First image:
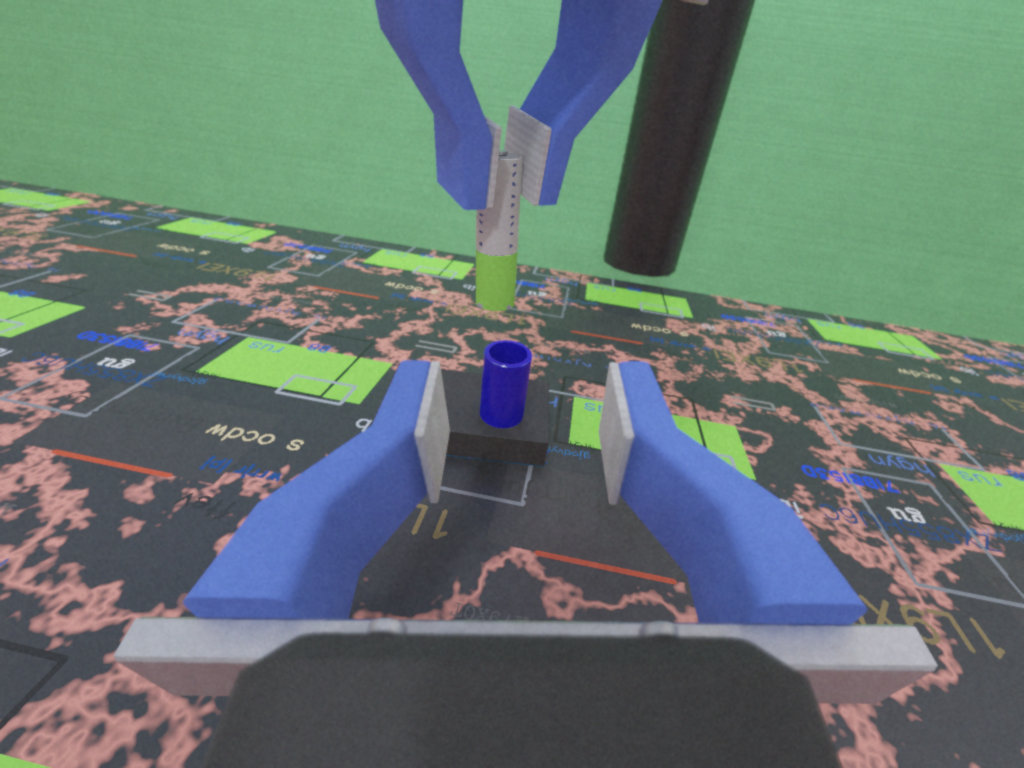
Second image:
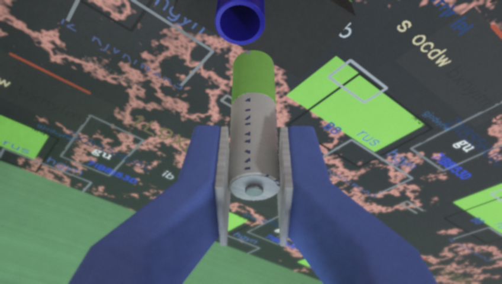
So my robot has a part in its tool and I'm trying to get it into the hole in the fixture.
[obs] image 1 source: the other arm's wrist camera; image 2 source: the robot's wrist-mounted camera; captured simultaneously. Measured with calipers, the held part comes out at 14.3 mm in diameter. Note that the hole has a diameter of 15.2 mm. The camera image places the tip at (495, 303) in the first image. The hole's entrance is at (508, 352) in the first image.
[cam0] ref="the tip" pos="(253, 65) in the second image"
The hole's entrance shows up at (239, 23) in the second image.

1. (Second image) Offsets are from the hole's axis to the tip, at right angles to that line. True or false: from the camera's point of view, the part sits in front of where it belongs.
False
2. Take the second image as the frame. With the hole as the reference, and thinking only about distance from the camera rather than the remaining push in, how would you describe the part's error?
Further from the camera than the target
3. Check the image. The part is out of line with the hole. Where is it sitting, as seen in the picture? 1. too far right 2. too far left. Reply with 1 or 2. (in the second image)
1
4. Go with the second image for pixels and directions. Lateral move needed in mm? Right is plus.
-5.4 mm
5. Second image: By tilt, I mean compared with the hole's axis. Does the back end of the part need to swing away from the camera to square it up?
No
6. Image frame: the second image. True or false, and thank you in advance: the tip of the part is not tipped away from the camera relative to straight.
True
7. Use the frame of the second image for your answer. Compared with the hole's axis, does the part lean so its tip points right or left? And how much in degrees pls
Left, 1 degree
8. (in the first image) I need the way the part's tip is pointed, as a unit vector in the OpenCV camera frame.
[-0.06, 0.84, 0.54]
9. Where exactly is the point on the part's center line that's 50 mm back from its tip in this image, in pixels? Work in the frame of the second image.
(254, 188)
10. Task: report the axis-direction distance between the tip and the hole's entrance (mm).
20.0 mm
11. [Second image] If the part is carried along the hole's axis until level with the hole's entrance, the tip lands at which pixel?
(253, 34)
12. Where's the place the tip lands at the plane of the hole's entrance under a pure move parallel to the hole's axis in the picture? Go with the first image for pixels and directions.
(491, 349)
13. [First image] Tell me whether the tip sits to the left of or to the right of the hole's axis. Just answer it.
Left
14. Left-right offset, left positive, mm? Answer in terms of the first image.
6.8 mm
